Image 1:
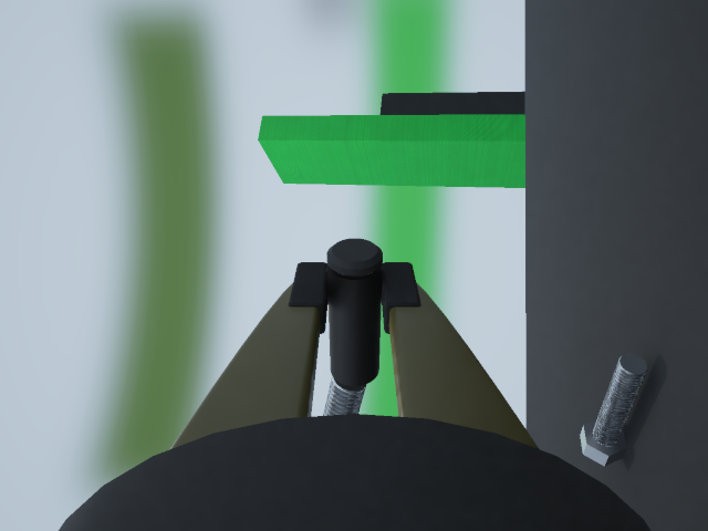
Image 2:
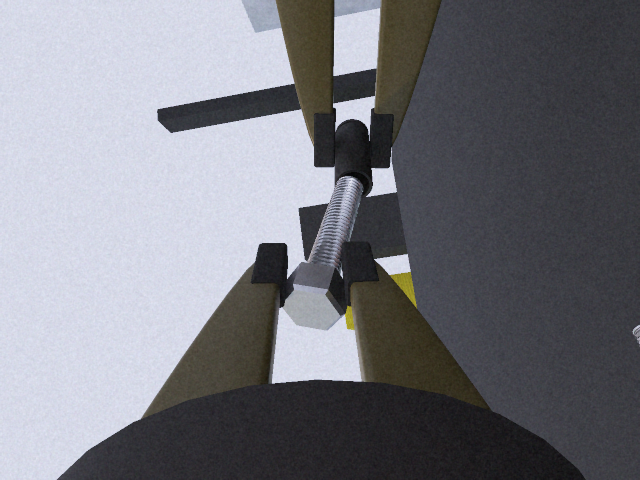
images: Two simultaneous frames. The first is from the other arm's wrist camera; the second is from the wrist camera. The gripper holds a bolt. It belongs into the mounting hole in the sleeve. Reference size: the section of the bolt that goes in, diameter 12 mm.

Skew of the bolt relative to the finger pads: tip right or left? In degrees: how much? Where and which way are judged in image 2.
right, 14°
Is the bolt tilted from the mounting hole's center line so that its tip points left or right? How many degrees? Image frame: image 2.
right, 11°
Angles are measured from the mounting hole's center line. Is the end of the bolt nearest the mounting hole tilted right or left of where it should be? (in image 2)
right
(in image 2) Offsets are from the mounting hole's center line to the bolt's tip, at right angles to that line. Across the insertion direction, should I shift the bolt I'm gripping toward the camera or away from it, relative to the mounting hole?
I should shift it away from the camera.
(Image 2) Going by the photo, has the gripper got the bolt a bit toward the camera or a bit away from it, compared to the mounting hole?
A bit toward the camera, 1 mm.
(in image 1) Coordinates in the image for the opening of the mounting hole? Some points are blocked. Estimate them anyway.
(354, 369)
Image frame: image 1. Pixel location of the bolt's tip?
(349, 378)
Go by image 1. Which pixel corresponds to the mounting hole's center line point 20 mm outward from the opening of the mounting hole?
(354, 411)
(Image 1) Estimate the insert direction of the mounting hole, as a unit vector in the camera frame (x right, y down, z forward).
[0.00, -0.85, -0.53]
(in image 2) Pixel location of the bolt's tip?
(349, 187)
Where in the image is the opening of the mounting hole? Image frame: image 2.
(353, 185)
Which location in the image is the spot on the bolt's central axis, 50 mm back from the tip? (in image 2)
(323, 270)
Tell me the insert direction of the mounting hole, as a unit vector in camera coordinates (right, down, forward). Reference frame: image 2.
[0.03, -0.64, 0.77]
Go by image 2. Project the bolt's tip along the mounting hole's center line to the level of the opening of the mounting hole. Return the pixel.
(349, 183)
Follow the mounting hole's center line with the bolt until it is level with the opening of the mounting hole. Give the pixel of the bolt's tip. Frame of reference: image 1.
(349, 371)
